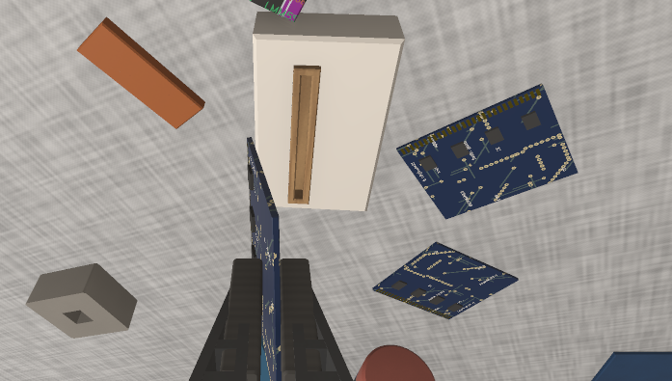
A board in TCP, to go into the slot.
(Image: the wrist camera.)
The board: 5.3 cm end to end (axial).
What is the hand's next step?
Swing the board's rear end 11° left and 22° to the far side, pivoting on its leading end. Move the board 15.8 mm right and 9.2 mm to the near side. Then guide it straight in.
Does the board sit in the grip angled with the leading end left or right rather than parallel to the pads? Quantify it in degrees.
left, 9°
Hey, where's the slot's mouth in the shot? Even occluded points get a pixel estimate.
(302, 145)
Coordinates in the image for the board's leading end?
(252, 217)
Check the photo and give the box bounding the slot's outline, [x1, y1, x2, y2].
[294, 76, 312, 200]
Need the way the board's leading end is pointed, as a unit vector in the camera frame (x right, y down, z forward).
[-0.15, -0.35, 0.93]
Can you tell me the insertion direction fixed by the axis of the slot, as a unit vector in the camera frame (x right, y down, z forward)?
[0.06, -0.67, 0.74]
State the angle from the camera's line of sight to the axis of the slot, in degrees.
41°
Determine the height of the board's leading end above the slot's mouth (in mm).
29.0 mm
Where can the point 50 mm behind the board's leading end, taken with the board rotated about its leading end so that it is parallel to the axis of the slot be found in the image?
(234, 366)
